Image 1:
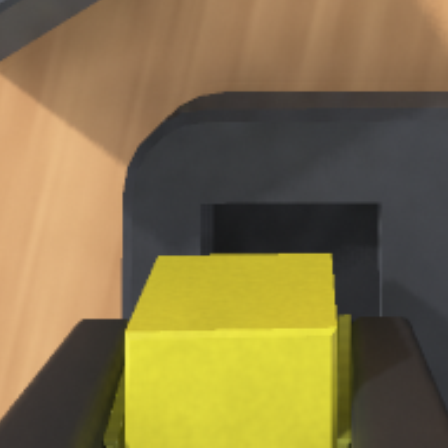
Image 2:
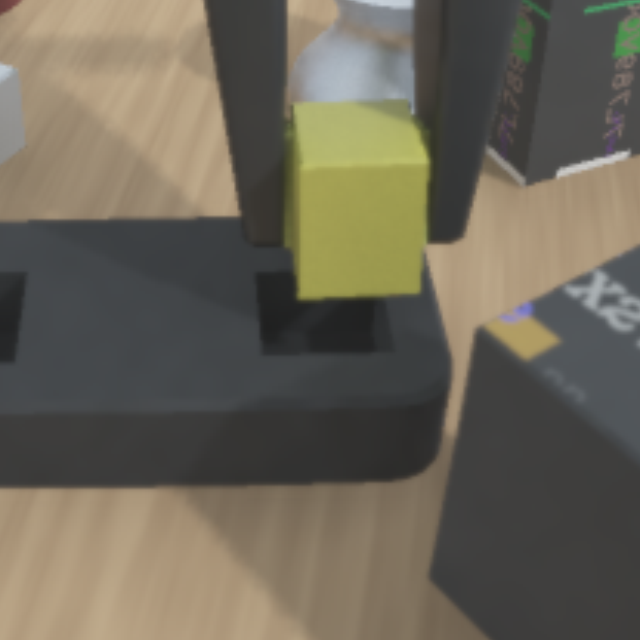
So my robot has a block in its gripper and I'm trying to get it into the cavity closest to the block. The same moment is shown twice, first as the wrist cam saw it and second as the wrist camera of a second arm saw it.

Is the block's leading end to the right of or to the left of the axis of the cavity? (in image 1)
Left
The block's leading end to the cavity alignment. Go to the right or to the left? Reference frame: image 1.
Right
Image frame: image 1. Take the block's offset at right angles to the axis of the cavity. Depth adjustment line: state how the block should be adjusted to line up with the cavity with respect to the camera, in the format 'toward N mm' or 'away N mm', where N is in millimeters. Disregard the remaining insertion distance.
toward 2.9 mm
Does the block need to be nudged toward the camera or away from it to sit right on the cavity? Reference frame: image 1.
Toward it
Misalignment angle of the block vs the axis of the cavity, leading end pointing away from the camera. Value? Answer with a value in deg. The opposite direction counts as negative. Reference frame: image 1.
-1.2
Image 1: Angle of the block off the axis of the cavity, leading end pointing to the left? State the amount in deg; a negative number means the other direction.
2.4
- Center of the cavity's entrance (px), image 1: (291, 294)
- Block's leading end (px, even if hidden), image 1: (245, 339)
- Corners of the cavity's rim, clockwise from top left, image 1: (200, 203), (381, 202), (382, 386), (199, 388)
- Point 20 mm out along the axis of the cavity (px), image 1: (279, 366)
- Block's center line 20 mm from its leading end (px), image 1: (231, 433)
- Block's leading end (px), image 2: (352, 262)
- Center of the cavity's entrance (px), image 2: (322, 310)
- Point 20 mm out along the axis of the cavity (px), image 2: (331, 190)
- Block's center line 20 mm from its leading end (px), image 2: (356, 135)
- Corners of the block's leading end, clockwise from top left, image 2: (293, 233), (399, 228), (415, 293), (302, 299)
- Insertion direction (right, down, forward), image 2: [0.02, 0.79, 0.62]
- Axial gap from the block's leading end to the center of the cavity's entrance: 6.6 mm
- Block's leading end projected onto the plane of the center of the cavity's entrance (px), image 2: (349, 300)
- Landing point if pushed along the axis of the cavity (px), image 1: (251, 317)
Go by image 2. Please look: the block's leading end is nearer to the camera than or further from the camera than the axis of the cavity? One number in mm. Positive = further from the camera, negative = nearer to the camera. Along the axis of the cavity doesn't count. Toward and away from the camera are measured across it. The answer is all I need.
2.7
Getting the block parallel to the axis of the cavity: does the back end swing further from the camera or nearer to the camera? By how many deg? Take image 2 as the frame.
Nearer, 1.3 degrees
